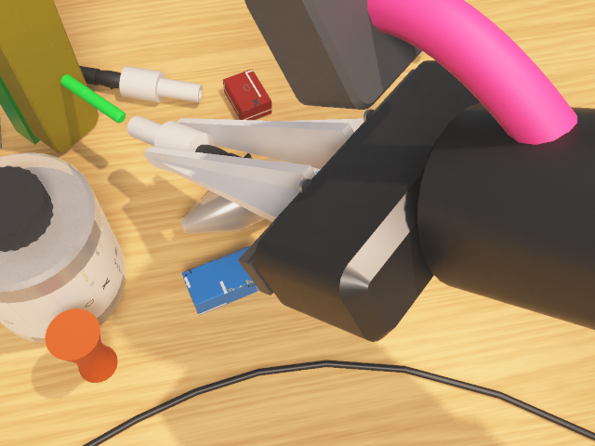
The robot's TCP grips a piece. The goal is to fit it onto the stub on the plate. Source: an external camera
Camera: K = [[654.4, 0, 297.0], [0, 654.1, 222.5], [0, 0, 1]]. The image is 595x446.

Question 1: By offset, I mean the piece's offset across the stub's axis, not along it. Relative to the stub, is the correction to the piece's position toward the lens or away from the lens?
Away from the lens
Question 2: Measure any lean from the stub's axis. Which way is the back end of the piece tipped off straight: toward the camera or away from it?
The back end is tipped toward the camera.
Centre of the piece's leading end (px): (135, 126)
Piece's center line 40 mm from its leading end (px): (195, 150)
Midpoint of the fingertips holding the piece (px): (164, 142)
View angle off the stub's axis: 57 deg
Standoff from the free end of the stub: 9.0 mm
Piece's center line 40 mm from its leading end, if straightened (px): (201, 170)
